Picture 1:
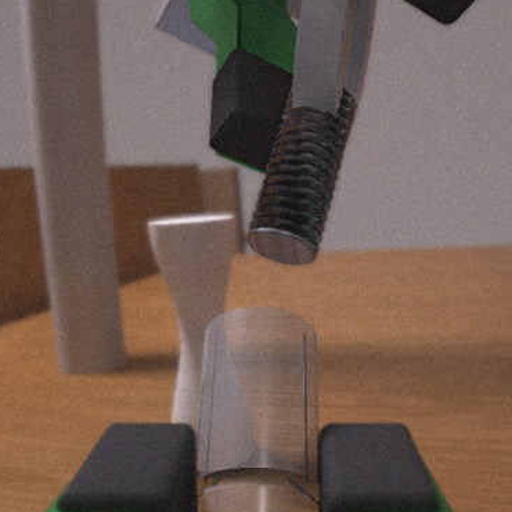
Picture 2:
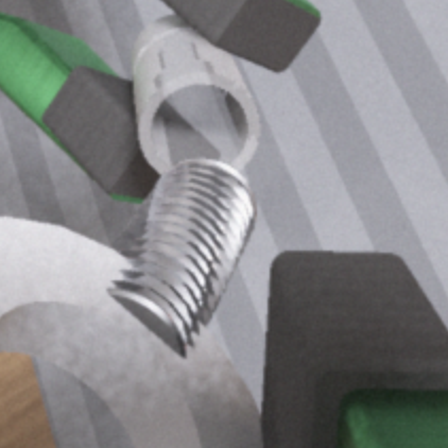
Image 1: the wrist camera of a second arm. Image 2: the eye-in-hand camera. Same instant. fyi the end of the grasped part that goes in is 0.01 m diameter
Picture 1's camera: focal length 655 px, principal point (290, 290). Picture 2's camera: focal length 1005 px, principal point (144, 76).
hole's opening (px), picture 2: (199, 130)
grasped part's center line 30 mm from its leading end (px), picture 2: (92, 398)

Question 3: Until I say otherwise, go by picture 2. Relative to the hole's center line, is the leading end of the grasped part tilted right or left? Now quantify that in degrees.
right, 21°

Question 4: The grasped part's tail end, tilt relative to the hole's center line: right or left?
left
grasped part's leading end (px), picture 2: (207, 203)
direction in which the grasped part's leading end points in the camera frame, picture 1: [-0.24, 0.91, -0.34]
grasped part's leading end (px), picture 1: (280, 250)
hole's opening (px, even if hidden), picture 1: (261, 338)
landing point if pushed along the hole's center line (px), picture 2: (194, 150)
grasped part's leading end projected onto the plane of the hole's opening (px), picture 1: (279, 341)
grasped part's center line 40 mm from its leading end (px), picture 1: (347, 14)
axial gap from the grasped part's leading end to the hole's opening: 13.9 mm
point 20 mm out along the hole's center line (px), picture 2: (221, 207)

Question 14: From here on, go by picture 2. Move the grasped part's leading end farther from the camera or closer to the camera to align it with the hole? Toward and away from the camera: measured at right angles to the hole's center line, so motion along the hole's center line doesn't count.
closer

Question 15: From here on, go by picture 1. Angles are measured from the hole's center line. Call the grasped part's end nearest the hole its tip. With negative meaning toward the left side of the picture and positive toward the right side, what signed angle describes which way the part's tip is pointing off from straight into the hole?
-14°
